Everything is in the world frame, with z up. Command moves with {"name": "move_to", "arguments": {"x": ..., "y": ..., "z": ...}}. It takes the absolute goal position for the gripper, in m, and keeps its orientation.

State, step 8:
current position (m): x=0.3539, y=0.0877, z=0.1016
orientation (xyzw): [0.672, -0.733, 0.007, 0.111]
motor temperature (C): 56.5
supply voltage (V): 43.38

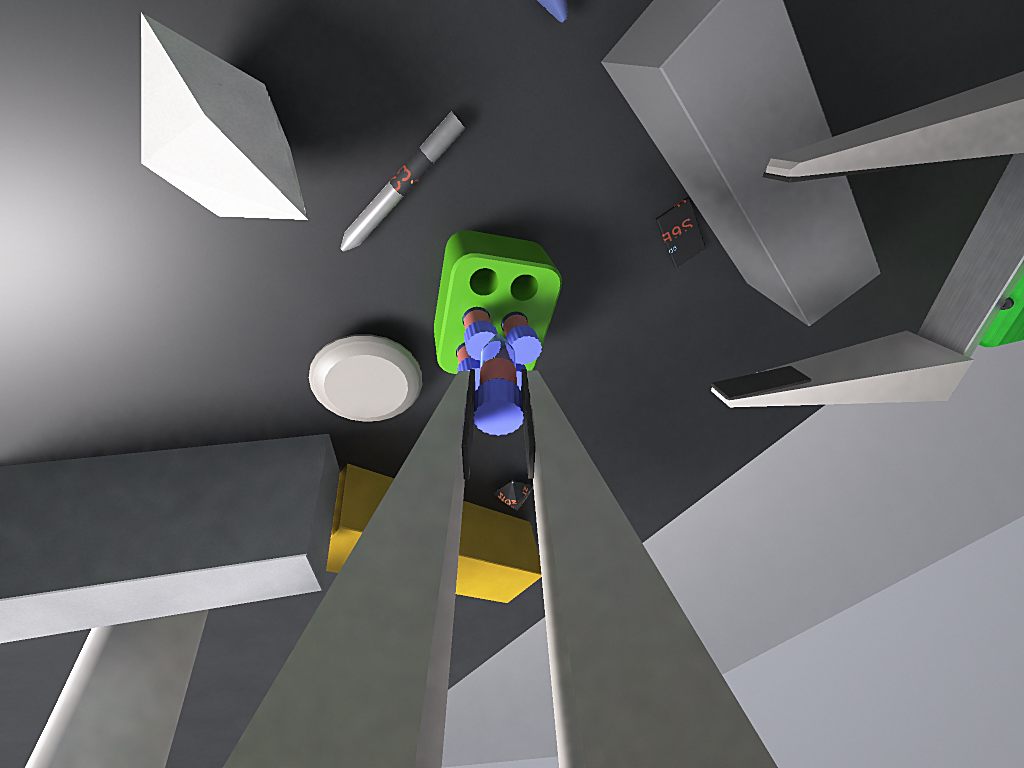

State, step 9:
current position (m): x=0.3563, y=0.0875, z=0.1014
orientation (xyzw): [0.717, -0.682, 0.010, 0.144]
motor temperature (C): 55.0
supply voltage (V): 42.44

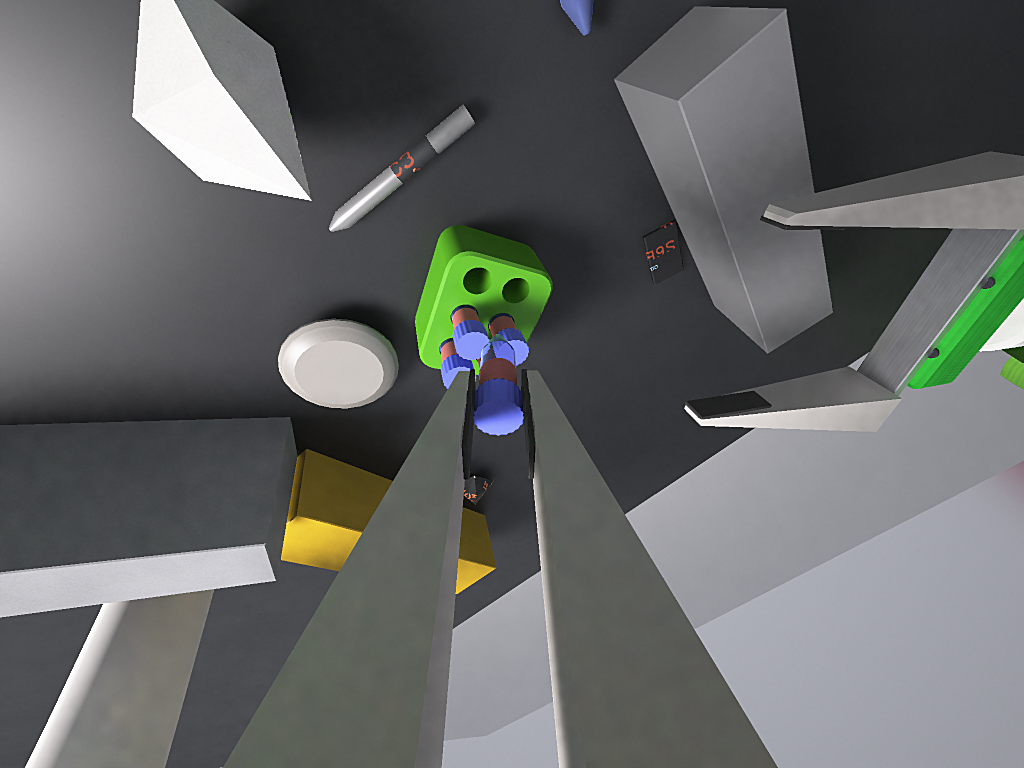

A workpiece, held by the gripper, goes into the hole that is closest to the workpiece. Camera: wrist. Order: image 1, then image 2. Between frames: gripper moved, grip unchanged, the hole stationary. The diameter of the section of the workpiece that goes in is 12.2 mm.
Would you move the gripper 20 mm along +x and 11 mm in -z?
{"name": "move_to", "arguments": {"x": 0.3763, "y": 0.0875, "z": 0.0904}}

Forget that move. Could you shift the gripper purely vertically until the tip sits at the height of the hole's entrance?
{"name": "move_to", "arguments": {"x": 0.3563, "y": 0.0875, "z": 0.0578}}
